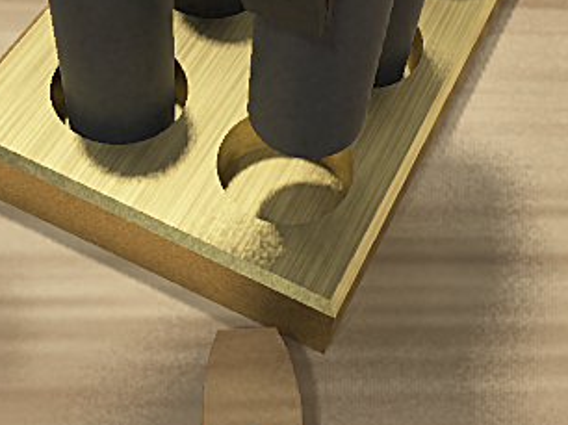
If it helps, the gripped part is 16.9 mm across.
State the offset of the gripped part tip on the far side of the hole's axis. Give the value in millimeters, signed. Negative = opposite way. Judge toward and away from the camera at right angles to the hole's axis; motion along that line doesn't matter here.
1.2

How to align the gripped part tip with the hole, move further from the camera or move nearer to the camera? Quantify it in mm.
1.2 mm nearer

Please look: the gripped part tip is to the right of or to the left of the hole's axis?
Right

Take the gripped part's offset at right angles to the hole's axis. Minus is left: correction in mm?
-1.7 mm

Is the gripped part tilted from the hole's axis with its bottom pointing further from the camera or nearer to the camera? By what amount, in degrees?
0.3° further

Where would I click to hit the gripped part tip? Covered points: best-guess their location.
(305, 117)

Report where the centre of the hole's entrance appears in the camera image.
(285, 164)

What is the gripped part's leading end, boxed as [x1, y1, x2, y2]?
[260, 81, 349, 154]

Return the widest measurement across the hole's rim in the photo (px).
138

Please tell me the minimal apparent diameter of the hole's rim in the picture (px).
115

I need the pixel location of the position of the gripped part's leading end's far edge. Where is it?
(310, 82)

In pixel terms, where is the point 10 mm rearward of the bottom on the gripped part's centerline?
(311, 75)

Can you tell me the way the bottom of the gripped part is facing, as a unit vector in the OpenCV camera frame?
[-0.14, 0.53, 0.84]

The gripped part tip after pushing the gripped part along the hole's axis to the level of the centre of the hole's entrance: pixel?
(298, 160)
